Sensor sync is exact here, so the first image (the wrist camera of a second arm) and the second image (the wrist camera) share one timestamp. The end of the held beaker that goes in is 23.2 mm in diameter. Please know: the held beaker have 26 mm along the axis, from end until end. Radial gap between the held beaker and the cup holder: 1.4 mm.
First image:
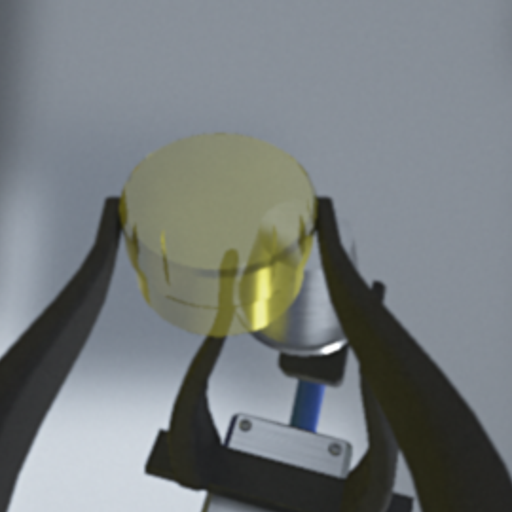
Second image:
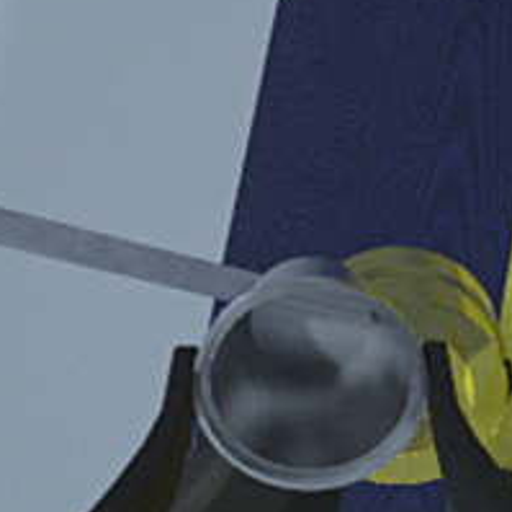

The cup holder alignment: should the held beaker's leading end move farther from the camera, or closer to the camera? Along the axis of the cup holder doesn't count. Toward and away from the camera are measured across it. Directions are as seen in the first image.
Closer
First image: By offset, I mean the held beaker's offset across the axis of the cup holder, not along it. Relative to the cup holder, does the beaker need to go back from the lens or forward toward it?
Forward toward the lens, 13.2 mm.
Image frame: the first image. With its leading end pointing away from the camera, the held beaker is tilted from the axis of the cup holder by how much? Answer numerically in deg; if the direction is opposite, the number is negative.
0
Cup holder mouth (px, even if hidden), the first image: (220, 266)
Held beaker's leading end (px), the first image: (306, 232)
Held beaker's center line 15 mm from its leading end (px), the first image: (302, 270)
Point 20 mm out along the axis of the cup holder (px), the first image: (221, 315)
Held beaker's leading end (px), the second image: (311, 318)
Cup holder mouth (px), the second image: (404, 396)
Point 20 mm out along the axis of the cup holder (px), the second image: (413, 454)
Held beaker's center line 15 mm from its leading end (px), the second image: (311, 356)
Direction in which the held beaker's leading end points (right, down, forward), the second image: [-0.04, -0.41, 0.91]
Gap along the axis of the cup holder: 2.2 mm
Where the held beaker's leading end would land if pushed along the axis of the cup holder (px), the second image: (311, 313)
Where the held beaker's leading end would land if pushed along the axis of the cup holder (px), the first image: (306, 227)
